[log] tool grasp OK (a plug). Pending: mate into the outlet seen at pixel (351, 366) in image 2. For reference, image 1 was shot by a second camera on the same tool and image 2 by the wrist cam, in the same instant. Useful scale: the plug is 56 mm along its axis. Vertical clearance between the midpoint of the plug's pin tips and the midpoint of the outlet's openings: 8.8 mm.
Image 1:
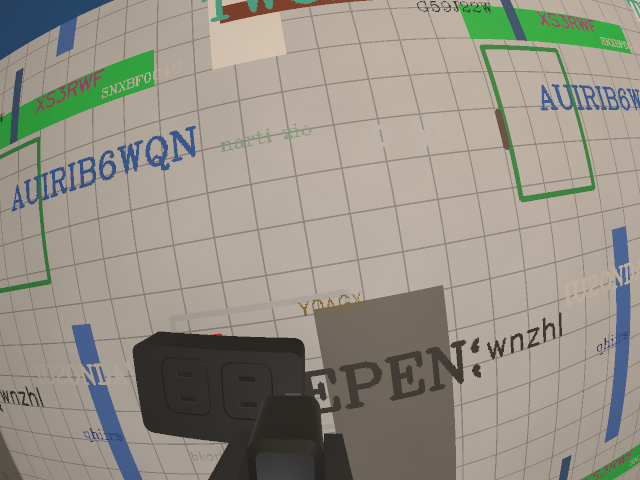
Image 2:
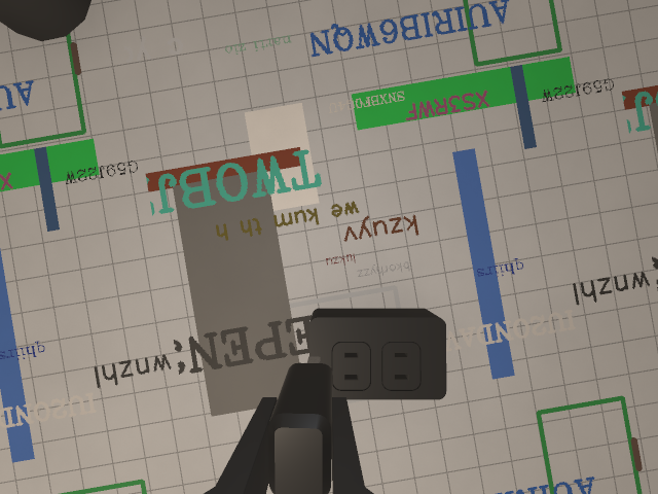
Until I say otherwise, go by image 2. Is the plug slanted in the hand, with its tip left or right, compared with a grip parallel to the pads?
Right

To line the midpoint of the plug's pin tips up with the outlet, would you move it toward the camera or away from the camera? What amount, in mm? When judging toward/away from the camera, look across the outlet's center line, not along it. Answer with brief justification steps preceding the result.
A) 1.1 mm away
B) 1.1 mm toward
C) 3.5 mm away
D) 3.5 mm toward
Image 2: tip at (314, 369), outlet at (351, 366)
Image 1: tip at (293, 408), outlet at (247, 392)
Let g be the gap along the axis, d the offset away from image 2's camera, and s the offset to the right in image 2
s ≈ -20.8 mm
In image 2 it looks -2.0 mm out along the axis: 0.44 g + 0.89 d + 0.13 s = -2.0
In image 1 it looks -1.8 mm out along the axis: 0.46 g - 0.79 d + 0.41 s = -1.8
Solving: g = 8.6 mm, d = -3.5 mm
=> C

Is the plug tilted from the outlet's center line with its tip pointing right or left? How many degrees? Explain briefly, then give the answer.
Tip at (314, 369)
50 mm back along its center line: (301, 448)
If it were straight, that would be at (305, 440)
The difference has a component of 5.1 px left
At about 2.93 px/mm, that's 5.1 / 2.93 = 1.7 mm
Its tail end leans asin(1.7 / 50) = 2° that way, so its tip points right
=> Right, 2 degrees

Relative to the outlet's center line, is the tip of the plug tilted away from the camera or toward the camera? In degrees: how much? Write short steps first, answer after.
Tip at (314, 369)
50 mm back along its center line: (301, 448)
If it were straight, that would be at (305, 440)
The difference has a component of 8.0 px away from the camera
At about 2.95 px/mm, that's 8.0 / 2.95 = 2.7 mm
Its tail end leans asin(2.7 / 50) = 3° that way, so its tip points toward the camera
=> Toward, 3 degrees
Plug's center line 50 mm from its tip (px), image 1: (287, 476)
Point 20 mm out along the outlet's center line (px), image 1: (237, 413)
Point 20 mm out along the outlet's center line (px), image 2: (355, 385)
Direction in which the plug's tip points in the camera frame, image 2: [0.03, -0.05, 1.00]
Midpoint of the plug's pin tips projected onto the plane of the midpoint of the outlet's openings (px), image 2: (315, 361)
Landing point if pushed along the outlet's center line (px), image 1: (294, 399)

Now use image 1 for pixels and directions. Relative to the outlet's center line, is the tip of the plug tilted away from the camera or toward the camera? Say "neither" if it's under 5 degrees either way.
neither

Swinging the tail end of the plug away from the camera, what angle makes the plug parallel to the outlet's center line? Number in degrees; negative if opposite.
4
